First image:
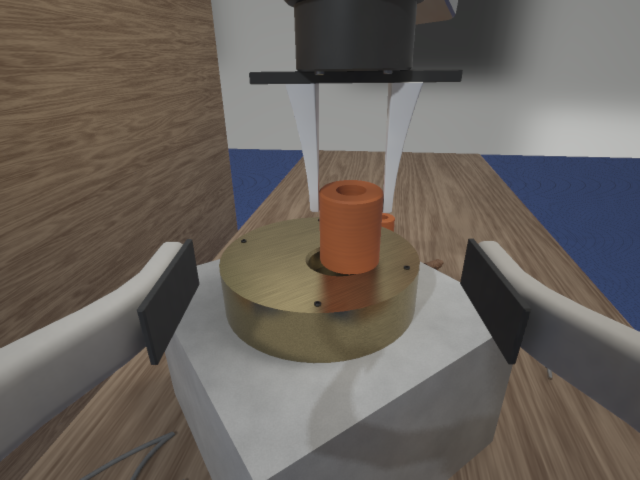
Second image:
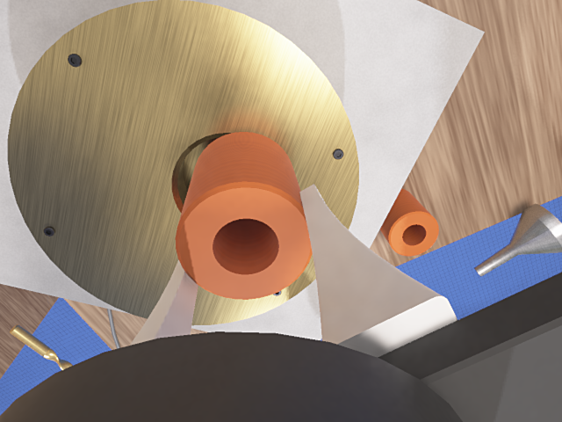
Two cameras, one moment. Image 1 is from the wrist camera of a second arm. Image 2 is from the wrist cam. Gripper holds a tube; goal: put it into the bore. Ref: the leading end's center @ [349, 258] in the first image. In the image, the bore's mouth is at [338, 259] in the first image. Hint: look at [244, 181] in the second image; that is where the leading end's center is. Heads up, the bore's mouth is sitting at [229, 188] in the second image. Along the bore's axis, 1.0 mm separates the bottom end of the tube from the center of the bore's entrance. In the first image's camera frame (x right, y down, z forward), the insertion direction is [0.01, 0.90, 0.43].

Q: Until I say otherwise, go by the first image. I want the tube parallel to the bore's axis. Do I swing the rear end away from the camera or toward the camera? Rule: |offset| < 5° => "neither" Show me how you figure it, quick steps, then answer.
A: Leading end at [349, 258]
30 mm back along its center line: [350, 217]
If it were straight, that would be at [350, 216]
The difference has a component of 0.8 px toward the camera
At about 0.6 px/mm, that's 0.8 / 0.6 = 1.3 mm
Its rear end leans asin(1.3 / 30) = 2° that way, so its leading end points away from the camera
Final answer: neither
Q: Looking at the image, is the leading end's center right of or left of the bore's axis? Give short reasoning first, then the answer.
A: Leading end at [349, 258], bore at [338, 259]
Gap along the axis ≈ 1.0 mm
Pushed straight in, it lands at [349, 259]
Its miss has a component of 10.7 px right
Scale that way ≈ 1.5 px/mm
Offset = 10.7 / 1.5 = 7.1 mm
Final answer: Right
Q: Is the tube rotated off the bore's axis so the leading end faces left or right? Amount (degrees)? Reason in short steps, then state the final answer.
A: Leading end at [349, 258]
30 mm back along its center line: [350, 217]
If it were straight, that would be at [350, 216]
The difference has a component of 0.1 px right
At about 1.59 px/mm, that's 0.1 / 1.59 = 0.1 mm
Its rear end leans asin(0.1 / 30) = 0° that way
Final answer: 0°
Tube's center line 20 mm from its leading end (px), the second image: [245, 203]
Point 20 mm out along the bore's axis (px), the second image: [226, 210]
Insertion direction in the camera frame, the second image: [-0.07, -0.43, 0.90]
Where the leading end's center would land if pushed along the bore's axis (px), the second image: [244, 180]
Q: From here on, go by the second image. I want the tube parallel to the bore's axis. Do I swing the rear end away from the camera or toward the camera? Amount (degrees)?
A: 2° toward
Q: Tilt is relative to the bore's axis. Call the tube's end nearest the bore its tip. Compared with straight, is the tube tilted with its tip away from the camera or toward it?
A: It's tilted with its tip toward the camera.
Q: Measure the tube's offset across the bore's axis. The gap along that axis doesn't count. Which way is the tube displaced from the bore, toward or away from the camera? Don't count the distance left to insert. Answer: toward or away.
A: toward
